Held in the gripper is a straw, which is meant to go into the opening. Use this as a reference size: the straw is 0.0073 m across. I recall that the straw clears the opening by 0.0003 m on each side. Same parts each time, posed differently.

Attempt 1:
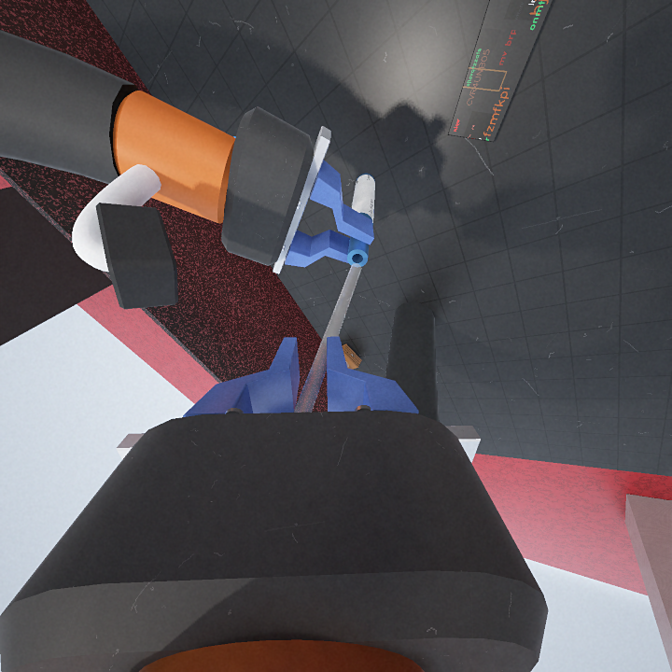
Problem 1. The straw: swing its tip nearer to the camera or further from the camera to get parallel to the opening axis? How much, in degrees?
2° nearer
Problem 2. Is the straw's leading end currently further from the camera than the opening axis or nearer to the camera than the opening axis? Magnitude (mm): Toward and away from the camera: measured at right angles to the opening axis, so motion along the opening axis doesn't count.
0 mm
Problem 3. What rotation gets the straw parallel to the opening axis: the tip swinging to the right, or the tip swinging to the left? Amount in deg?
9° left
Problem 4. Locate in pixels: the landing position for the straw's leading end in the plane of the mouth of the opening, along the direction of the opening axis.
(357, 258)
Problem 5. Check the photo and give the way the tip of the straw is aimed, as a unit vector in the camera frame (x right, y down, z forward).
[0.26, -0.73, 0.63]

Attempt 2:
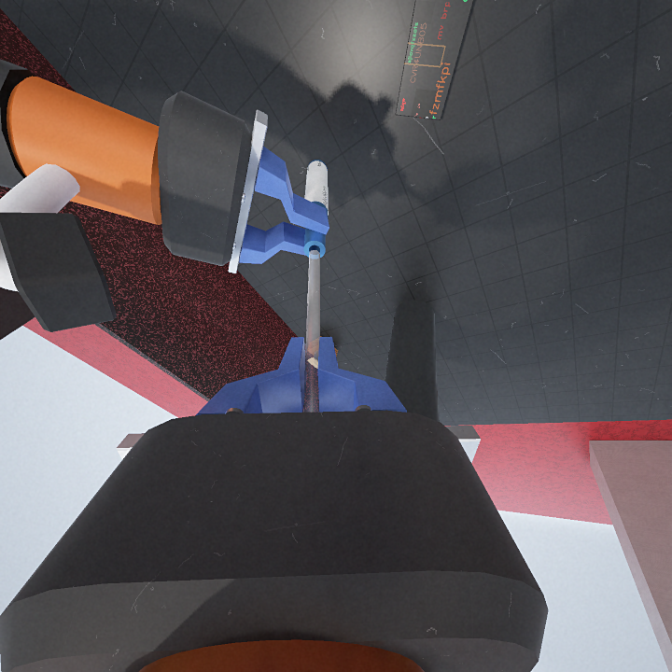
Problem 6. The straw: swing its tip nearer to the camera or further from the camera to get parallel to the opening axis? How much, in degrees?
2° further
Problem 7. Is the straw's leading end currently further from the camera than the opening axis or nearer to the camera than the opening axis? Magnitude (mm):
2 mm nearer
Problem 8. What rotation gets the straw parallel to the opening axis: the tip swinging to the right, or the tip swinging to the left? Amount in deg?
1° right
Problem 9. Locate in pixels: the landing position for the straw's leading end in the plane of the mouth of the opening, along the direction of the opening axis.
(314, 247)
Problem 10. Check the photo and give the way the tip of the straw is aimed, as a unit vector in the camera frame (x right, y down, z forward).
[-0.03, -0.83, 0.56]

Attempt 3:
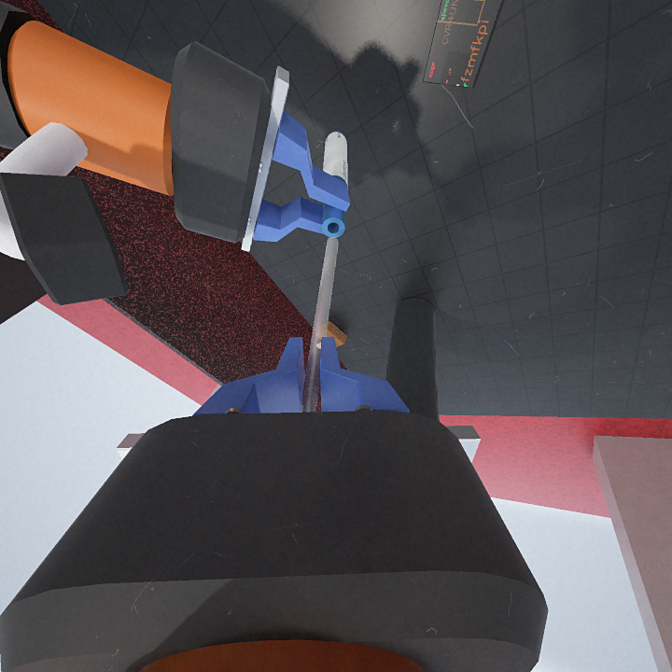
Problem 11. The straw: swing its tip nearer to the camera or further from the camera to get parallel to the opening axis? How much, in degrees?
7° further
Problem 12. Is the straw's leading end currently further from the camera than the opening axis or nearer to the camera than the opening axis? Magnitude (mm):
2 mm further
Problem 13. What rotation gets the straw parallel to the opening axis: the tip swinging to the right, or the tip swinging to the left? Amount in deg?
5° left
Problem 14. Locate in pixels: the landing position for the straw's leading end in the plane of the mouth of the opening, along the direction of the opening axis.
(333, 230)
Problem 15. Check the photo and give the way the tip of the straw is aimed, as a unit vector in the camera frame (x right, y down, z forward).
[0.10, -0.89, 0.44]

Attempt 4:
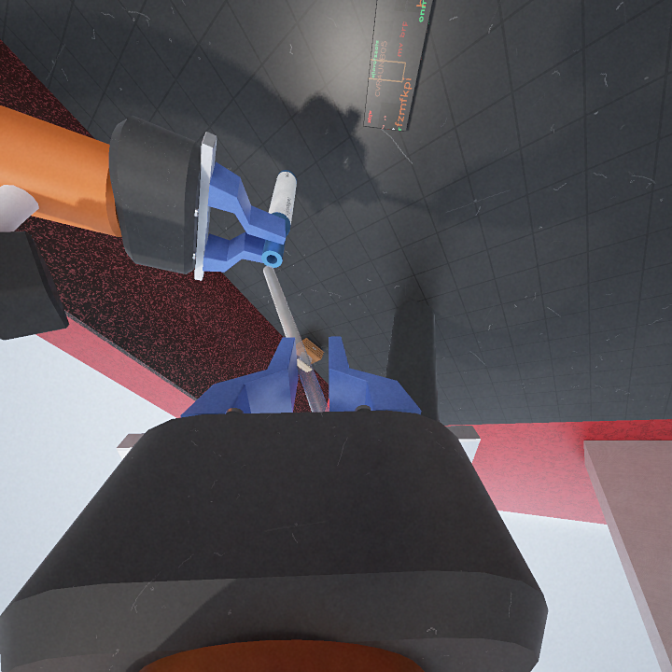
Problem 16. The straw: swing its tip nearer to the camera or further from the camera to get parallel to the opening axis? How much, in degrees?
11° nearer
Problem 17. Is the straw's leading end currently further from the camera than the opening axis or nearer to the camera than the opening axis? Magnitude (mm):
4 mm nearer
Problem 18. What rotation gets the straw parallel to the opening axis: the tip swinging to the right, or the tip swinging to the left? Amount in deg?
17° right
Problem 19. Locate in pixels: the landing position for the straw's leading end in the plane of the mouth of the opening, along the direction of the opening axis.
(271, 254)
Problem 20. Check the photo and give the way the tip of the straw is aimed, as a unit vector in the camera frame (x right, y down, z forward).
[-0.36, -0.71, 0.61]

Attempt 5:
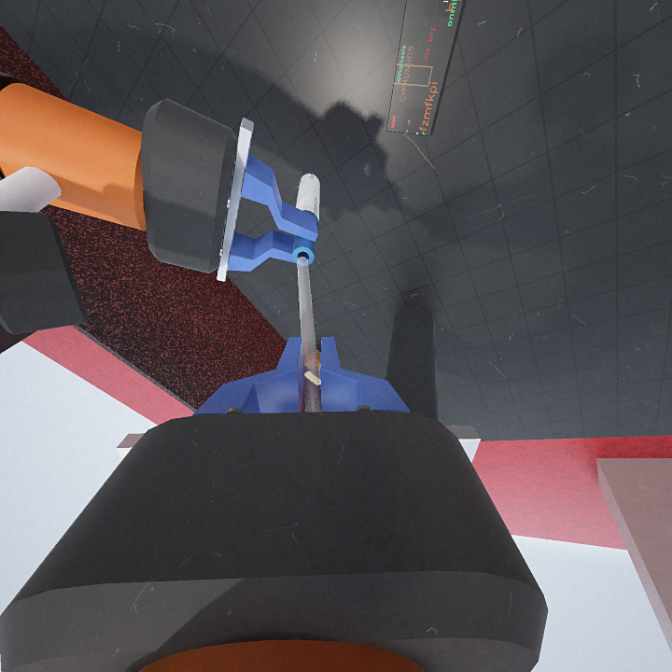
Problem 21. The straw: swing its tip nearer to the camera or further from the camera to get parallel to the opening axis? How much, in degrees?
1° further
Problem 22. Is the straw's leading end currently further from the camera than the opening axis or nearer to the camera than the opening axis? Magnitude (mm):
2 mm further
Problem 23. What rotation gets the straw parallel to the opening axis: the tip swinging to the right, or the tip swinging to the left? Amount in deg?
6° right
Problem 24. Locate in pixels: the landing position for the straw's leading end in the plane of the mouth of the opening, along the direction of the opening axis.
(302, 259)
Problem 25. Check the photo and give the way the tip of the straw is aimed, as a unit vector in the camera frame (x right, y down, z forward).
[-0.13, -0.78, 0.61]

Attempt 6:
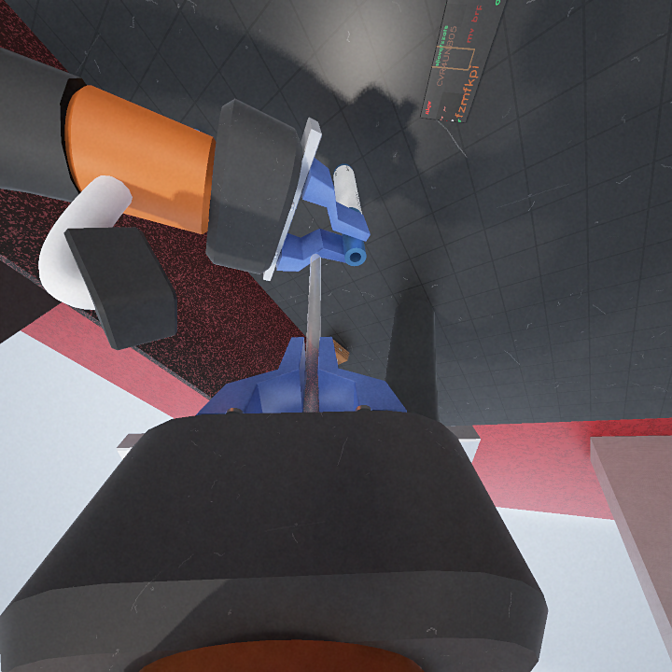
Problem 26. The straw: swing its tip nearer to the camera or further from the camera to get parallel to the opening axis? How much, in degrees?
0°
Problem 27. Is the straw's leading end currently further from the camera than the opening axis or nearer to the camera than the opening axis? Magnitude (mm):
2 mm nearer
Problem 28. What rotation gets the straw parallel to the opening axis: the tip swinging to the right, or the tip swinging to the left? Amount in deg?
1° left
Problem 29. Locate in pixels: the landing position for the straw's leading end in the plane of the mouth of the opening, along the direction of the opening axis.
(315, 258)
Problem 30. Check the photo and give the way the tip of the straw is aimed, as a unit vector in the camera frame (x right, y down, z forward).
[-0.03, -0.80, 0.60]
